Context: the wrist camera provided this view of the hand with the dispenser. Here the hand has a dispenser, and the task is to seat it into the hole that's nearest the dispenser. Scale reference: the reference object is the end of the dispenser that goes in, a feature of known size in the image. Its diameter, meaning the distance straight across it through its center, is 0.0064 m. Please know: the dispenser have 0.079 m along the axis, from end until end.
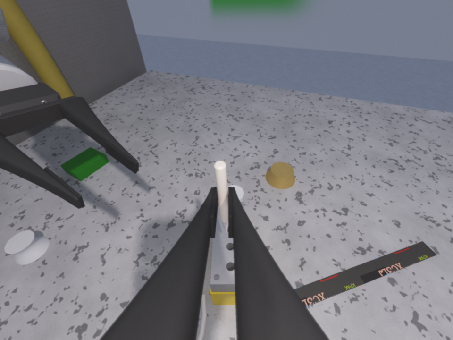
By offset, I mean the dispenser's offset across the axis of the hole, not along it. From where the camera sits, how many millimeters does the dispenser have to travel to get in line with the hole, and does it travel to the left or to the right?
3.3 mm, to the right
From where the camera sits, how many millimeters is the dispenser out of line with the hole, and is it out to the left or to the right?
3.3 mm, to the left
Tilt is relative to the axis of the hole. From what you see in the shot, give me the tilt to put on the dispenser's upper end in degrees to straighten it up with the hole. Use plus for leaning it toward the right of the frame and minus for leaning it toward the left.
1.6°
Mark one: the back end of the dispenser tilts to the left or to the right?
left
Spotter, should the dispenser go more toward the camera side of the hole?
Yes
